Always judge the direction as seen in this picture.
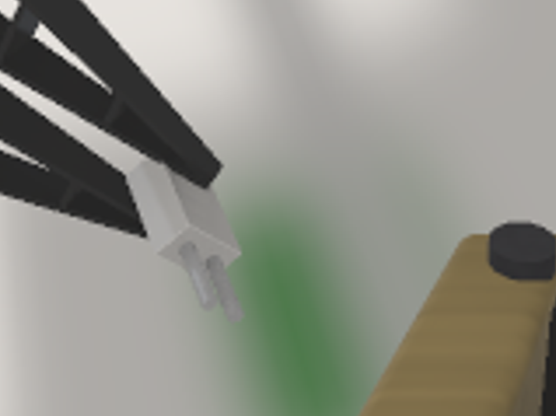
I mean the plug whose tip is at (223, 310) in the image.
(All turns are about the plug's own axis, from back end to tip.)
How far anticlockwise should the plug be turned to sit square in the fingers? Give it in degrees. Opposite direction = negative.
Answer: +26
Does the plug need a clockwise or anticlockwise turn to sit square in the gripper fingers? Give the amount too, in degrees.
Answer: 26° anticlockwise
